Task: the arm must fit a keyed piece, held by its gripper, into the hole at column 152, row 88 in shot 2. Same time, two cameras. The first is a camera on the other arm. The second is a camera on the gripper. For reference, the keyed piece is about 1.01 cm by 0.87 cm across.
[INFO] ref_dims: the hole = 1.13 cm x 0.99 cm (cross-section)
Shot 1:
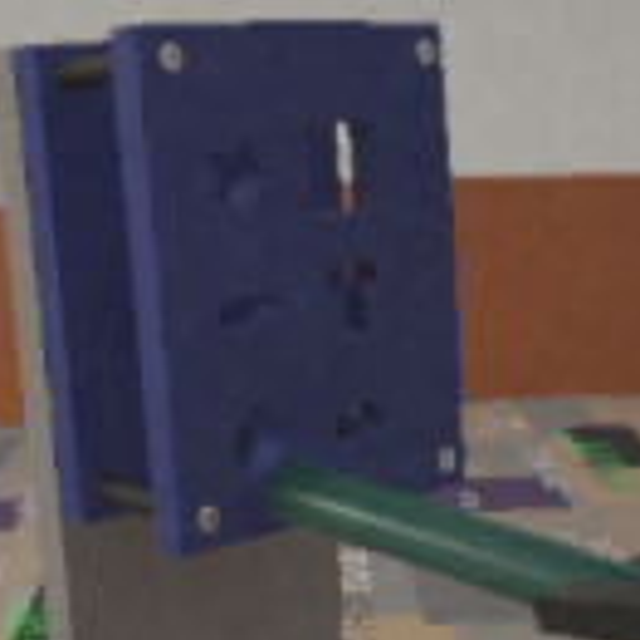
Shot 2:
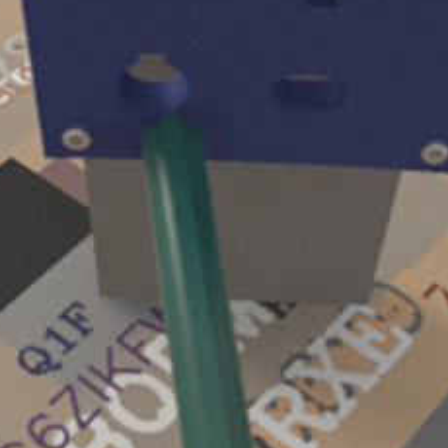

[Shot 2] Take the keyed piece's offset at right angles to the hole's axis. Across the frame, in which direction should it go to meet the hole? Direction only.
left
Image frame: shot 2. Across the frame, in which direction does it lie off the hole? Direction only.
right
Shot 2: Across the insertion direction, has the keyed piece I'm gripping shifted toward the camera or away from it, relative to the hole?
It has shifted away from the camera.
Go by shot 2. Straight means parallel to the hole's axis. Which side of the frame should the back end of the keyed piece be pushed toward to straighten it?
Left
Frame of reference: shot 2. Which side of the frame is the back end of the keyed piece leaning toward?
Right
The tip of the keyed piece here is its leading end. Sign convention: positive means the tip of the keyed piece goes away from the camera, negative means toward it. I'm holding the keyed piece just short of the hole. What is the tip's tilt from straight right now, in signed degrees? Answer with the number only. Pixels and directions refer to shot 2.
-5
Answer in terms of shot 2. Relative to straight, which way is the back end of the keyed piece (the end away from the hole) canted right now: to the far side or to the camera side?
Far side
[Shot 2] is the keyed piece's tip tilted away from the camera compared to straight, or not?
no
